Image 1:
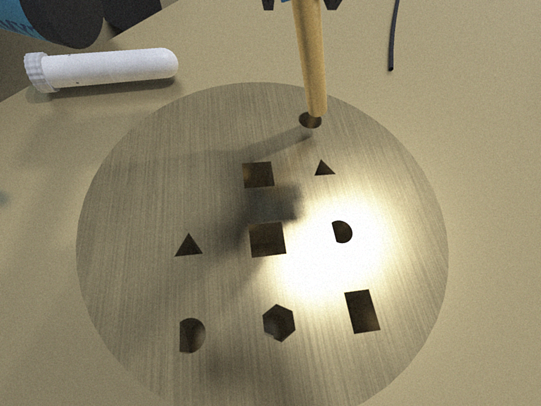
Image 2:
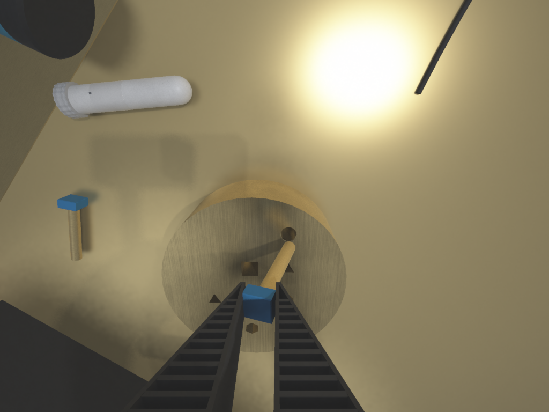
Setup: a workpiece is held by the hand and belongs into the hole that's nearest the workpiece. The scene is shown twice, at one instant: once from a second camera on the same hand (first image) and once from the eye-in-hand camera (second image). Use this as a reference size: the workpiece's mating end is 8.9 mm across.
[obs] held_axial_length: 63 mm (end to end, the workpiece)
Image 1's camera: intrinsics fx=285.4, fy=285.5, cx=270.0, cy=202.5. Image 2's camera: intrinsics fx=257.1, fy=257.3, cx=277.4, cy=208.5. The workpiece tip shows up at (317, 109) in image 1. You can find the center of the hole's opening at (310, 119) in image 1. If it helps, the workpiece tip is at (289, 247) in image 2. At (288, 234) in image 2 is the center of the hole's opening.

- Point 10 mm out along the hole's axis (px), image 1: (314, 104)
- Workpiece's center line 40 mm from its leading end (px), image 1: (308, 27)
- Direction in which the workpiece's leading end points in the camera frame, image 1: [0.22, 0.40, 0.89]
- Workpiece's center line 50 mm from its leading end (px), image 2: (265, 292)
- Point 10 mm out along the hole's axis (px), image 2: (289, 240)
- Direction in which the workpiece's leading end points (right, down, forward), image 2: [0.30, -0.36, 0.88]
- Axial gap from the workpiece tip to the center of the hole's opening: 11.1 mm
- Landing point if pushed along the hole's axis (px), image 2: (288, 239)
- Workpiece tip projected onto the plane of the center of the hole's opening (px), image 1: (312, 126)

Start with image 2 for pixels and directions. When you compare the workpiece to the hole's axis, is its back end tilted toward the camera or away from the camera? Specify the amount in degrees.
0 degrees

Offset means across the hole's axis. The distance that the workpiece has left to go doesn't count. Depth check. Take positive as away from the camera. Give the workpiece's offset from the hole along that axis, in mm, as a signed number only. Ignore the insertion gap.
+4.4

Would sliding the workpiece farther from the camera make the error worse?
Yes

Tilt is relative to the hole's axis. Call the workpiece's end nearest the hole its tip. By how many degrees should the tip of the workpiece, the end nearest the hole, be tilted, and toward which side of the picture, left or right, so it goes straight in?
18° to the left

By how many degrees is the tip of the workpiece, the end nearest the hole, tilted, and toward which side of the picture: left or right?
18° to the right

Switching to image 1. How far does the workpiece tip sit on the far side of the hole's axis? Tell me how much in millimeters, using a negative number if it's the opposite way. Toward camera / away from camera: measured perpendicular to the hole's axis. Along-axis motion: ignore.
-3.9

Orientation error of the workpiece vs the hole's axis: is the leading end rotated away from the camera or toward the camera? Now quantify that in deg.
Away, 9 degrees
